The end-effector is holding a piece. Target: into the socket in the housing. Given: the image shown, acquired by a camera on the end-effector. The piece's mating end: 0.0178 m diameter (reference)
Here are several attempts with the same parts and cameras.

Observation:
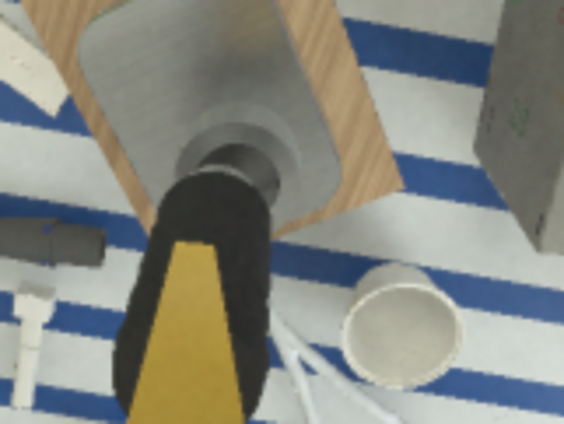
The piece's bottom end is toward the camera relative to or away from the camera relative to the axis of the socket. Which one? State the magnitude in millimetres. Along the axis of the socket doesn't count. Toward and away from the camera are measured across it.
Away, 2 mm
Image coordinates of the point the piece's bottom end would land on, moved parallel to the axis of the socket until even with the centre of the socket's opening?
[219, 191]
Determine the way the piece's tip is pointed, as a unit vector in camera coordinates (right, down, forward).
[0.05, -0.46, 0.88]

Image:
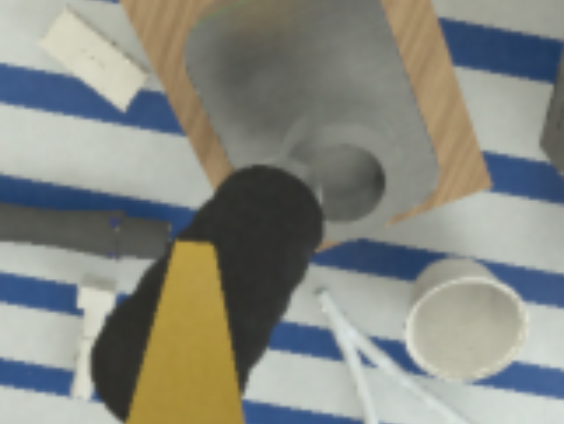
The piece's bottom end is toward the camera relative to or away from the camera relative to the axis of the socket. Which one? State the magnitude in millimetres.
Toward, 4 mm
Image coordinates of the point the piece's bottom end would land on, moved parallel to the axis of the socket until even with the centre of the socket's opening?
[285, 173]
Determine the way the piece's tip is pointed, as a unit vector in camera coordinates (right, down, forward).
[0.32, -0.48, 0.82]

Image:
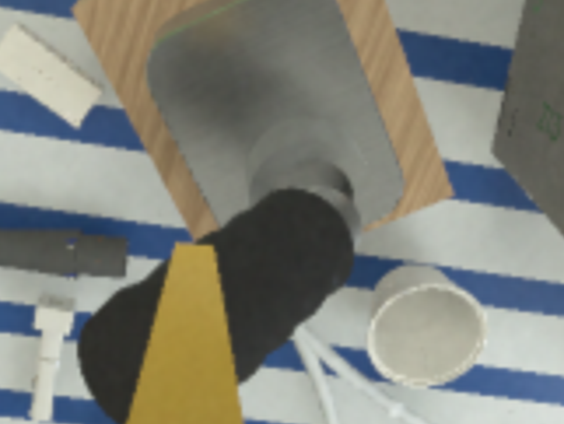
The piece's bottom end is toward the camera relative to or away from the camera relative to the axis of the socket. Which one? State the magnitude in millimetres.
Away, 1 mm
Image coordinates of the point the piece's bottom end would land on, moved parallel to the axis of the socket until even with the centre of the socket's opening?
[319, 200]
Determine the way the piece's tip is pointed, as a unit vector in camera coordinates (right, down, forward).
[0.48, -0.37, 0.80]

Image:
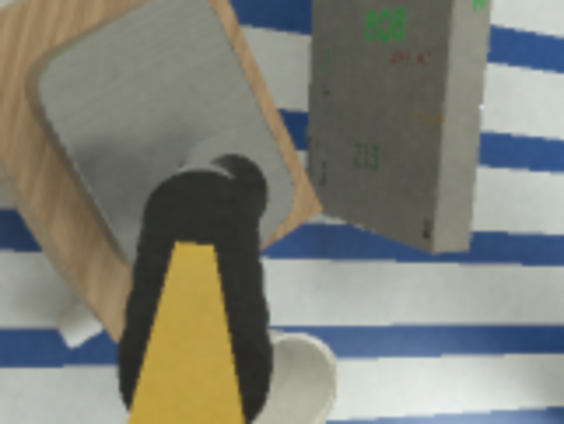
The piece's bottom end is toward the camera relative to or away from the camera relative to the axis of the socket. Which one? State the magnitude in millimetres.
Toward, 8 mm
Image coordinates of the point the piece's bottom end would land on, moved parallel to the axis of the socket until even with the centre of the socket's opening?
[196, 195]
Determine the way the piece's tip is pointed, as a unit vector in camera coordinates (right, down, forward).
[-0.02, -0.47, 0.88]

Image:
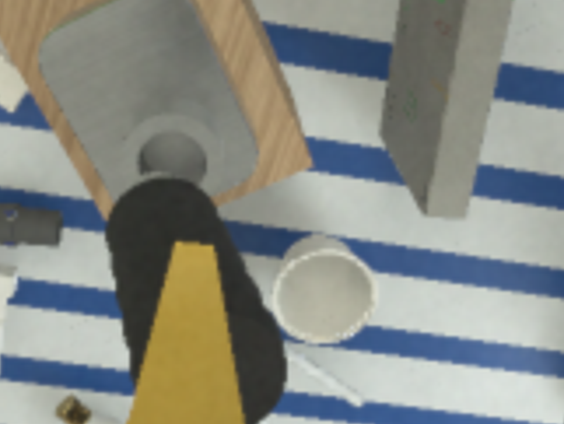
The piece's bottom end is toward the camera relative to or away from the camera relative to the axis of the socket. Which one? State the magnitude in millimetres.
Toward, 8 mm
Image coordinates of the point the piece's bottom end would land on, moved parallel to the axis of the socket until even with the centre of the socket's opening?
[167, 135]
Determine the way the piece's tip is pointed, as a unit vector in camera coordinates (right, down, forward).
[-0.21, -0.43, 0.88]

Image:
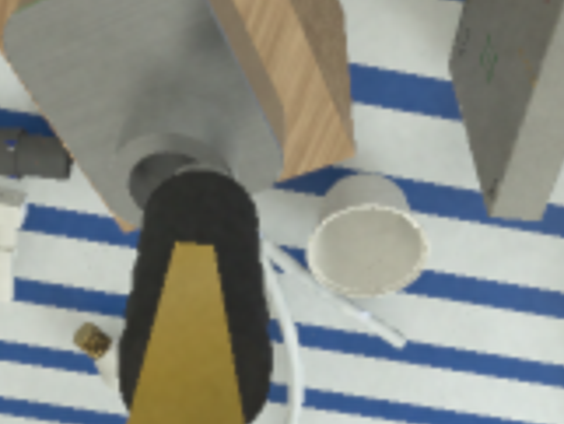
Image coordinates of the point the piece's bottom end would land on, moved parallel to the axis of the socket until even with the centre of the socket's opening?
[202, 191]
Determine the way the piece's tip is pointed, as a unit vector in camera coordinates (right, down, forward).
[-0.02, -0.47, 0.88]

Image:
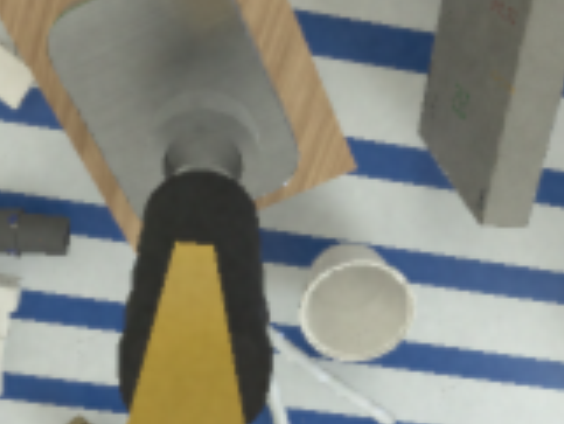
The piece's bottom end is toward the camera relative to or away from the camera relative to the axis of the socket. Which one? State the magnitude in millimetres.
0 mm
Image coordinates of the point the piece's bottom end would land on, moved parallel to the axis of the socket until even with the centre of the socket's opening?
[202, 167]
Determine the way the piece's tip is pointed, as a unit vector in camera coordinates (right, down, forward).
[-0.02, -0.47, 0.88]

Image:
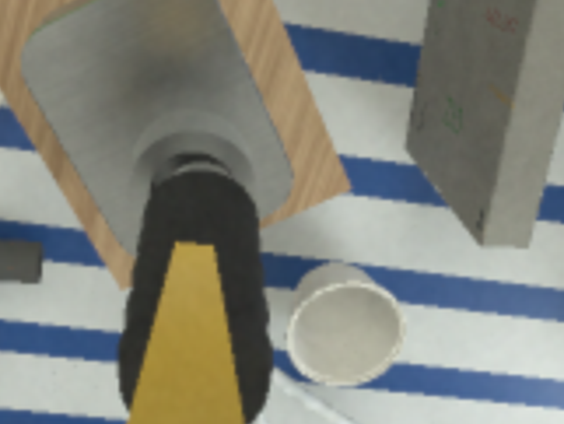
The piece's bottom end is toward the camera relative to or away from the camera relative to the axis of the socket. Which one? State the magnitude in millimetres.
0 mm
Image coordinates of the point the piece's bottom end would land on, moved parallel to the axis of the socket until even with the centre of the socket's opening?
[201, 193]
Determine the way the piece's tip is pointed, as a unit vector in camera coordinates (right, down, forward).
[-0.02, -0.47, 0.88]
